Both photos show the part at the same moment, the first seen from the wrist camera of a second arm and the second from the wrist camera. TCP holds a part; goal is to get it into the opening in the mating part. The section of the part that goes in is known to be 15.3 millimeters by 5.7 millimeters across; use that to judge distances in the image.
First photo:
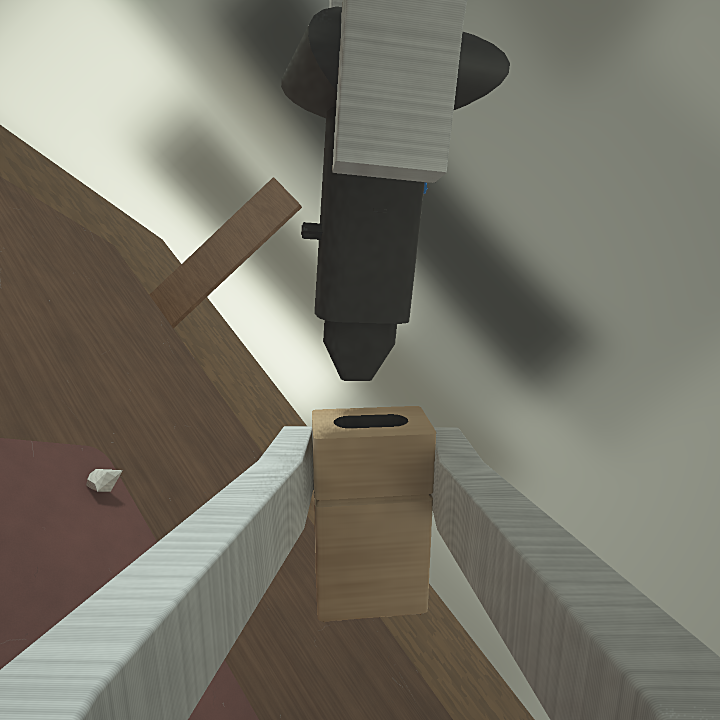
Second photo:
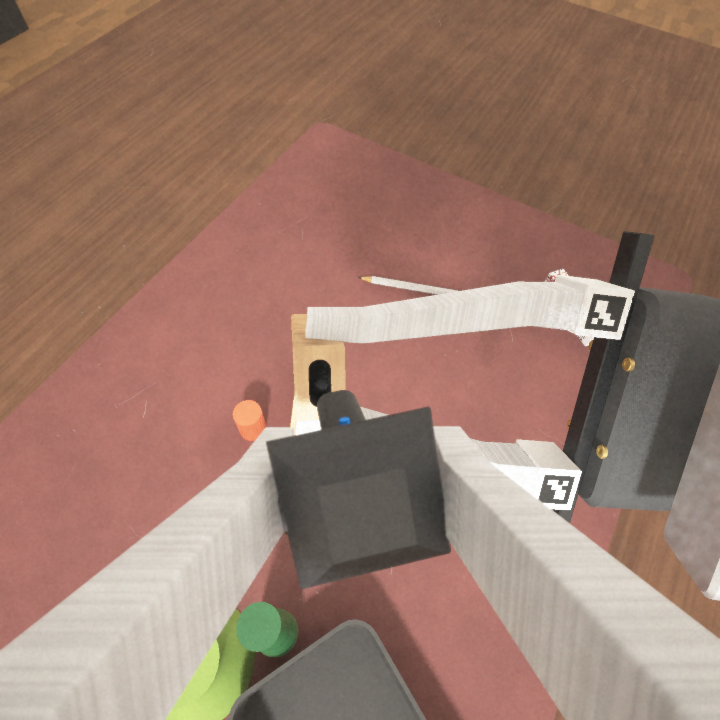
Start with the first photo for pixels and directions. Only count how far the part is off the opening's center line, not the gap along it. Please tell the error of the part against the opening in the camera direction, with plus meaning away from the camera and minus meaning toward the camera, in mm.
-5 mm
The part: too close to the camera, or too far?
Too close
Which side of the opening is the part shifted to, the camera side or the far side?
The camera side, 5 mm.
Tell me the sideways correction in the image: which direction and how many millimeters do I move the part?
Right, 3 mm
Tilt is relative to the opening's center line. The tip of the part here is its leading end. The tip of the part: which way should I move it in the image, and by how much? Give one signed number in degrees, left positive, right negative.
-5°
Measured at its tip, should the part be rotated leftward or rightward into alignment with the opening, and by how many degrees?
Rightward, 5°
